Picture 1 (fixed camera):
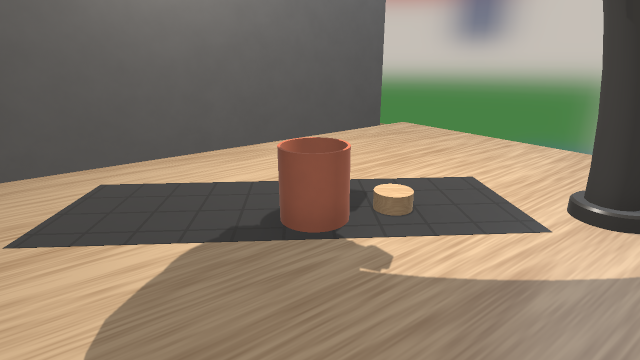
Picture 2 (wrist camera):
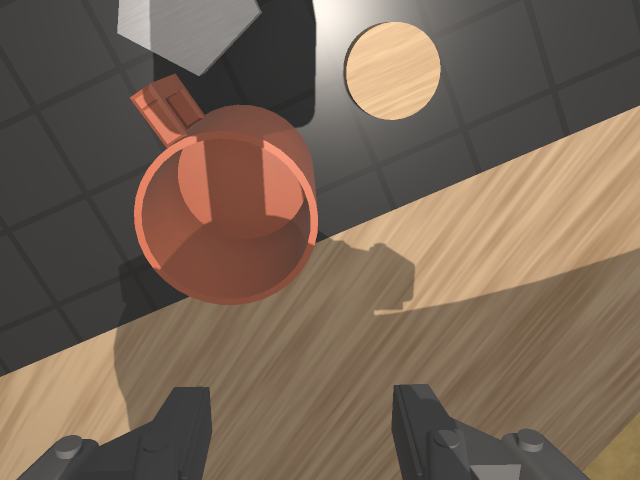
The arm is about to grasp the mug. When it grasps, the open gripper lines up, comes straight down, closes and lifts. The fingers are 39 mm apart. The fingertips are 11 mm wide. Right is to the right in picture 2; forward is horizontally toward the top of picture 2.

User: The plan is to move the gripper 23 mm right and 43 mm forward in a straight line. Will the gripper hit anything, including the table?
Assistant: No
